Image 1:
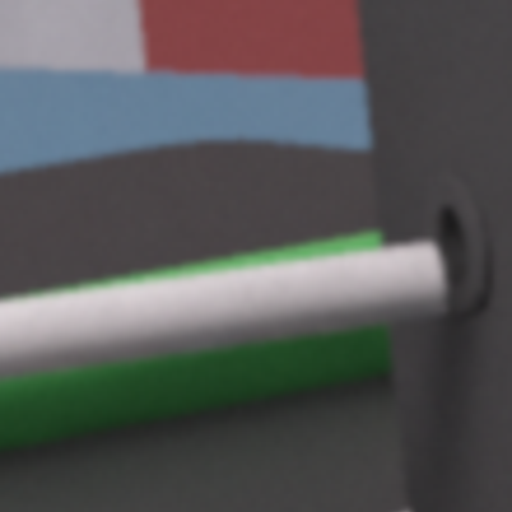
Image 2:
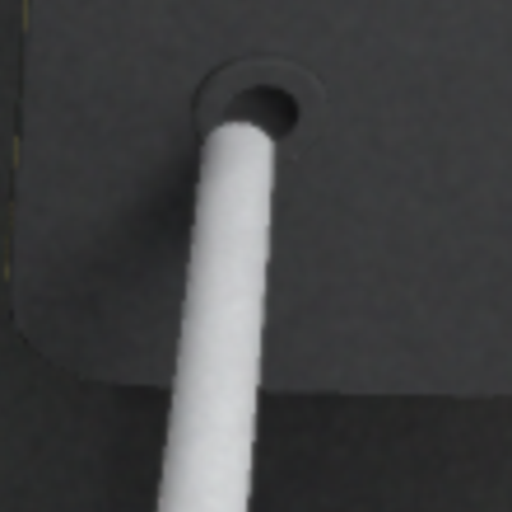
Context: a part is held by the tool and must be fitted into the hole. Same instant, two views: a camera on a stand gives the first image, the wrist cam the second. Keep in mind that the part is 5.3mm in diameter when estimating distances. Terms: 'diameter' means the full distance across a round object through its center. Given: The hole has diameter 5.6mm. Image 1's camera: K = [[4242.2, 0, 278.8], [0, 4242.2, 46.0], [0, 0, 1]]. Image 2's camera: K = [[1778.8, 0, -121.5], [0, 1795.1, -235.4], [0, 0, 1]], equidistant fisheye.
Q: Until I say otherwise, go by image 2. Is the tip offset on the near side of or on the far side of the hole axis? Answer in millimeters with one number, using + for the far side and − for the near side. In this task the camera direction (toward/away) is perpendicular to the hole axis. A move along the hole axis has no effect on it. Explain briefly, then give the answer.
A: Image 2: tip at [238, 145], hole at [261, 117]
Image 1: tip at [442, 278], hole at [451, 245]
Let g be the gap along the axis, d the offset away from image 2's camera, and s the offset to the right in image 2
s ≈ -1.9 mm
In image 2 it looks 1.9 mm out along the axis: 0.62 g + 0.79 d + 0.01 s = 1.9
In image 1 it looks 1.0 mm out along the axis: 0.93 g - 0.02 d - 0.36 s = 1.0
Solving: g = 0.4 mm, d = 2.1 mm
Final answer: +2.1
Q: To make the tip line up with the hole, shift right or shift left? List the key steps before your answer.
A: Tip at [238, 145], hole at [261, 117]
Gap along the axis ≈ 0.4 mm
Pushed straight in, it lands at [238, 142]
Its miss has a component of 25.4 px left
Scale that way ≈ 13.34 px/mm
Offset = 25.4 / 13.34 = 1.9 mm
Final answer: Right
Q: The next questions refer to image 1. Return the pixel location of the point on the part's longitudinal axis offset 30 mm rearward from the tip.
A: [35, 335]
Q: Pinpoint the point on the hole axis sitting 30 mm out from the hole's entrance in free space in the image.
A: [53, 307]
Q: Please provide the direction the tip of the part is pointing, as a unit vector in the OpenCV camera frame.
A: [0.97, -0.12, 0.22]
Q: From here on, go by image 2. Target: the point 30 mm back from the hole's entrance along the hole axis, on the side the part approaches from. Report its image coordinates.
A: [290, 417]
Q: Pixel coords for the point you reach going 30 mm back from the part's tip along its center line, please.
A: [209, 444]
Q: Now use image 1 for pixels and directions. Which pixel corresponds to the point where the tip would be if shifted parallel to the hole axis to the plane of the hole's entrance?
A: [447, 277]
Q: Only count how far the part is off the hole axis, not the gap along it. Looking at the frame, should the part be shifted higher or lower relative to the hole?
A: Higher
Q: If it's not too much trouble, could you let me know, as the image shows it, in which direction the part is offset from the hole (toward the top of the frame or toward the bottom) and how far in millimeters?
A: Toward the bottom of the frame, 2.2 mm
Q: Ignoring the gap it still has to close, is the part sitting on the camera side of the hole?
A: No
